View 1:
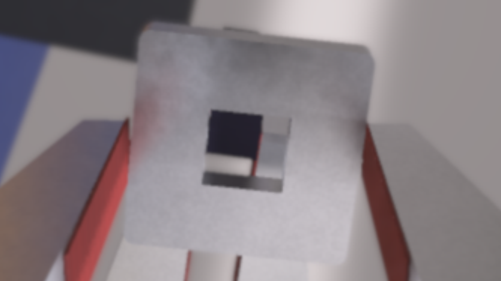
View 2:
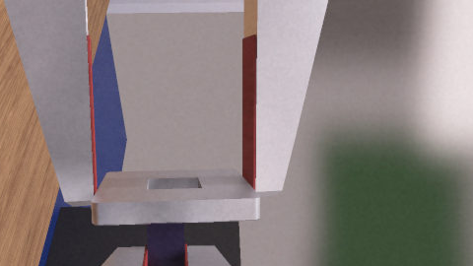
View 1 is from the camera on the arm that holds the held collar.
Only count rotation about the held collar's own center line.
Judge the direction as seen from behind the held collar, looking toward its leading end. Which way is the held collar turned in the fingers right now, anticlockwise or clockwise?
clockwise
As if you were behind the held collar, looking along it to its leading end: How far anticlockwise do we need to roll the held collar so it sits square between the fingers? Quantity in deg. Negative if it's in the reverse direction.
6
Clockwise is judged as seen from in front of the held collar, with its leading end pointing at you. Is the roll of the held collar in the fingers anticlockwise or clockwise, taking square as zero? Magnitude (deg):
anticlockwise, 6°
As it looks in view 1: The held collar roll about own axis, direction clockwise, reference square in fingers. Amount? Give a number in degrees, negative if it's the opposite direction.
6
